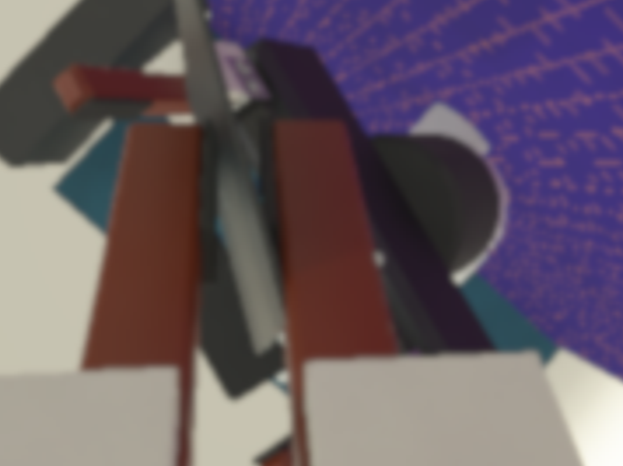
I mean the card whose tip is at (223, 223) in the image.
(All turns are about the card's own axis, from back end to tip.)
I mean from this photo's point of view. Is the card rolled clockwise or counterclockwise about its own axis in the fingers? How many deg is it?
counterclockwise, 14.2°
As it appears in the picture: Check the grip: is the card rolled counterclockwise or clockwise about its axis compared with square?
counterclockwise
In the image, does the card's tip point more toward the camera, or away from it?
away
